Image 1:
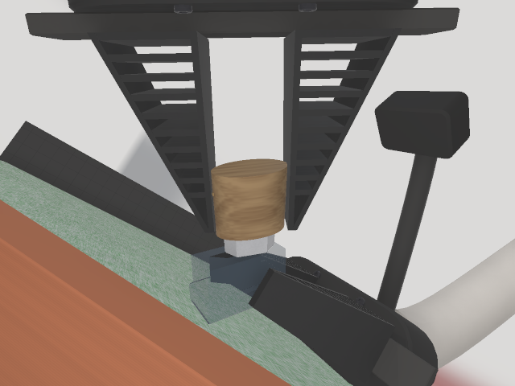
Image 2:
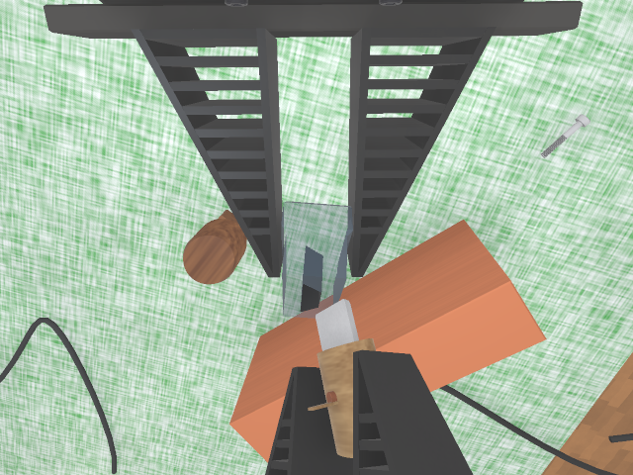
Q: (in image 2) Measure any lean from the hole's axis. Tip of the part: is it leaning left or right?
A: Left.

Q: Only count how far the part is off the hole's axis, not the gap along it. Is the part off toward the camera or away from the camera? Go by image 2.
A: toward the camera

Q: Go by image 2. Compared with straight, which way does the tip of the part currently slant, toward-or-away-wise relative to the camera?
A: Toward the camera

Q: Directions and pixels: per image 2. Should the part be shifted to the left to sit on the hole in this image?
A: Yes
